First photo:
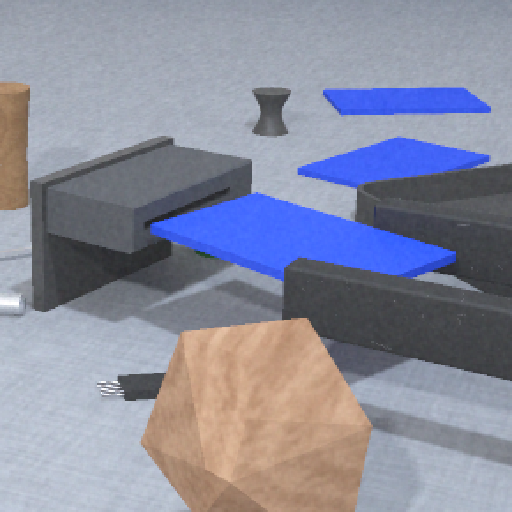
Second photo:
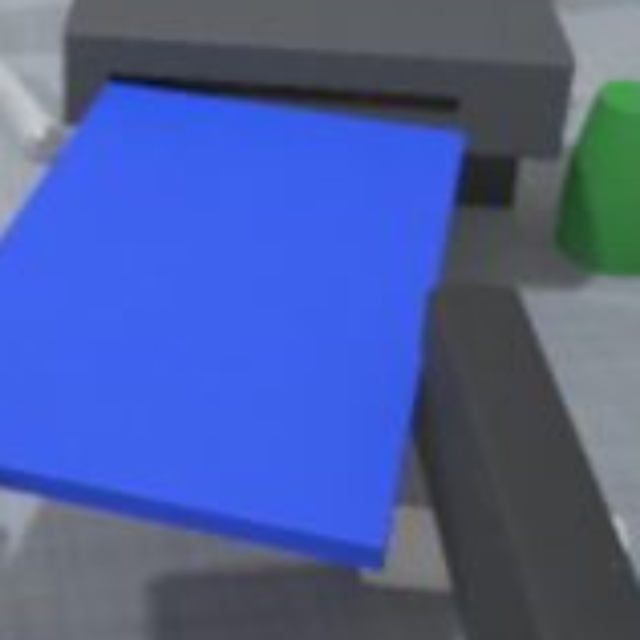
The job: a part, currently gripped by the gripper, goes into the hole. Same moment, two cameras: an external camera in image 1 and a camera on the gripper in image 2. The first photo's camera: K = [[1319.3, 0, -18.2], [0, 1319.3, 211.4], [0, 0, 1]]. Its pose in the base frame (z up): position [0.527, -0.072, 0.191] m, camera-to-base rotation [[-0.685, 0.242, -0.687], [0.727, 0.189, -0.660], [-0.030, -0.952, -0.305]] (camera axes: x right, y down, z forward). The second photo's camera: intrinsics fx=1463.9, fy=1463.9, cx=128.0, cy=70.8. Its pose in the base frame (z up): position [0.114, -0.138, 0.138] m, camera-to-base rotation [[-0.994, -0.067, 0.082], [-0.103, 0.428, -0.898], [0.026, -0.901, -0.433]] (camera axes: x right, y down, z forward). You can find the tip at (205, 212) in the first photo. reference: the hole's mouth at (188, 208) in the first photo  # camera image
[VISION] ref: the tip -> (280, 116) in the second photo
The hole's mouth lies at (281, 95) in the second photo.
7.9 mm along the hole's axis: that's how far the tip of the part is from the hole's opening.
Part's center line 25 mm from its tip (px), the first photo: (252, 227)
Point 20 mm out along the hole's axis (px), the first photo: (231, 218)
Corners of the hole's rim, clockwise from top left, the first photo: (144, 222), (229, 186), (229, 195), (144, 231)
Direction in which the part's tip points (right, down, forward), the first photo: [-0.59, -0.24, 0.77]
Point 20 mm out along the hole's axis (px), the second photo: (280, 152)
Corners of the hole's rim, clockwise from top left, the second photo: (107, 73), (460, 97), (457, 118), (106, 93)
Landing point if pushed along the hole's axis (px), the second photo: (281, 95)
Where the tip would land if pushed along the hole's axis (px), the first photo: (188, 208)
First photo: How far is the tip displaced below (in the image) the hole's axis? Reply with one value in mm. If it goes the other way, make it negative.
0.0
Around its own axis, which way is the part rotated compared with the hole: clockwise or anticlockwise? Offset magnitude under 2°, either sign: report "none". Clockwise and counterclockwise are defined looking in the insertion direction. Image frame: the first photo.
none
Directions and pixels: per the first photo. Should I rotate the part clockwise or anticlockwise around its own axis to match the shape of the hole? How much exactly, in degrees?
1° clockwise
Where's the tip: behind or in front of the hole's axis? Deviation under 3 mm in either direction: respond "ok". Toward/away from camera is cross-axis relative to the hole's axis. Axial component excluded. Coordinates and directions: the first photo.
ok
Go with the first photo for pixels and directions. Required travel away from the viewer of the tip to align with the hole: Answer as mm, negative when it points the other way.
0.0
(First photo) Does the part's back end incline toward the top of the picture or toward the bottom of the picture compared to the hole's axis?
Down
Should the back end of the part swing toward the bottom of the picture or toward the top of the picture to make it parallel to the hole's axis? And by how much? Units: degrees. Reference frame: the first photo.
4° up
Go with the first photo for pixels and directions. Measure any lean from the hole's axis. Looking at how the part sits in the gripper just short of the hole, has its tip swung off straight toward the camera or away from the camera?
Its tip has swung 10° away from the camera.
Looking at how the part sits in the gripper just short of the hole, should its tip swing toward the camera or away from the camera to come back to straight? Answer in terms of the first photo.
Its tip should swing 10° toward the camera.
